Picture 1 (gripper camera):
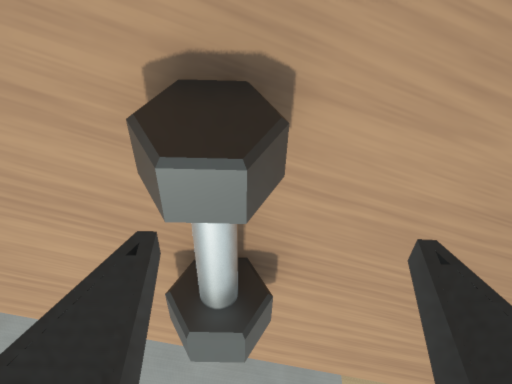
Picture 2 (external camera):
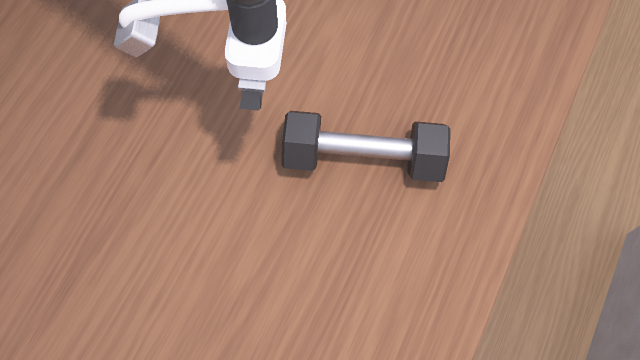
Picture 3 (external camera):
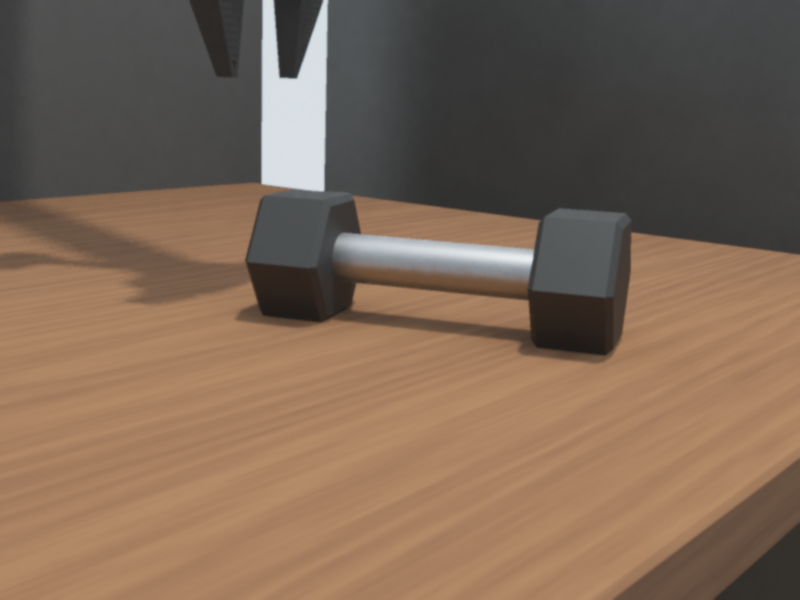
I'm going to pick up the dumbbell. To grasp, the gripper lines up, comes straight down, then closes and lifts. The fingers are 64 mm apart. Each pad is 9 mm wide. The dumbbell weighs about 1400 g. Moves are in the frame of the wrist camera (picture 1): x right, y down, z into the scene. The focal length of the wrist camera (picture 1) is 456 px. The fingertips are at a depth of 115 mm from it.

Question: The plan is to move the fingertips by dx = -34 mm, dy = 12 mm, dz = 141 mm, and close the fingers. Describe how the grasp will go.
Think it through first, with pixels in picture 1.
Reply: Open fingertips: (152, 235) and (266, 238)
Their height above the table: 25 mm
Way in: clear.
The fingers overlap it by 17 mm from their tips.
Width at the pads: 23 mm
Once gripped, the pads press on it head-on.
Weight: about 1400 g
Center of mass: (215, 244), 2 mm horizontally from the middle of where it's gripped
The pads can hold that.
Answer: It's held firmly, and lifts cleanly.
